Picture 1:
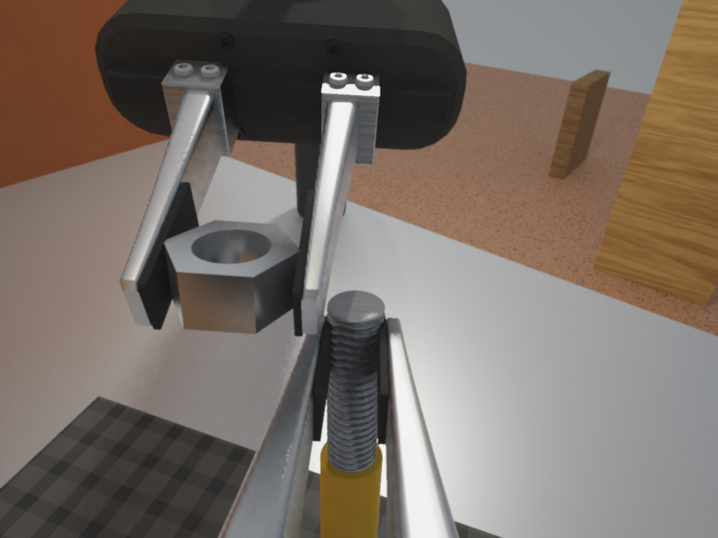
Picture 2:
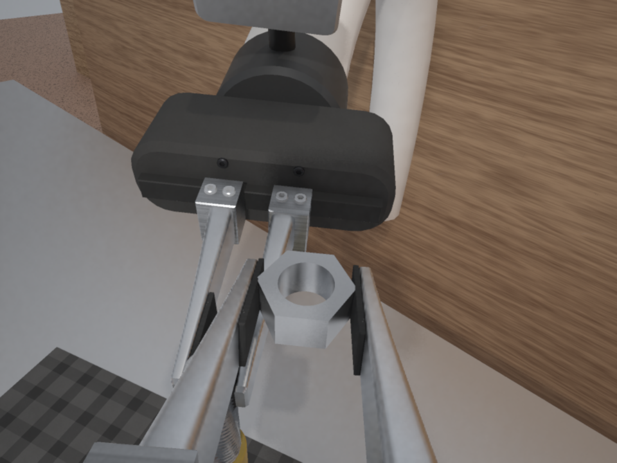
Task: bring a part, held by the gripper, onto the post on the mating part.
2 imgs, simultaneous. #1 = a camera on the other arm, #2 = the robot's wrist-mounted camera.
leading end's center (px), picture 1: (235, 299)
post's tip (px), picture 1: (356, 304)
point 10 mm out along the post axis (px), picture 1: (357, 271)
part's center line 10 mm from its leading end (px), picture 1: (233, 260)
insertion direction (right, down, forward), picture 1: [-0.03, 0.88, 0.48]
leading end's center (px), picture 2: (304, 311)
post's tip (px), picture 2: (208, 369)
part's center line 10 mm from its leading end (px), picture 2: (305, 291)
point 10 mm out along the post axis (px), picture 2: (205, 350)
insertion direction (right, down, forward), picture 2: [-0.07, 0.74, 0.67]
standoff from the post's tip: 11 mm
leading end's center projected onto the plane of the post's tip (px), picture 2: (302, 332)
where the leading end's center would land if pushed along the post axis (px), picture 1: (239, 338)
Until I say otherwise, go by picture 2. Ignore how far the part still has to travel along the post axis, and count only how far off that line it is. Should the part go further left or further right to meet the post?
left
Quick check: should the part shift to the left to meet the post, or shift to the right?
It should shift to the left.
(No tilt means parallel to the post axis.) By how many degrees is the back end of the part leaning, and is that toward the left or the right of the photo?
1.6°, toward the left.
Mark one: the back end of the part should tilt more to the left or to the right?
right
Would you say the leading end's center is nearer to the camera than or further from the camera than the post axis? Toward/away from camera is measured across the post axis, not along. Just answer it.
further
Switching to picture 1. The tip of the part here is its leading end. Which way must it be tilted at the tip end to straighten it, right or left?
right
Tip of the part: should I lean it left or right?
Right.
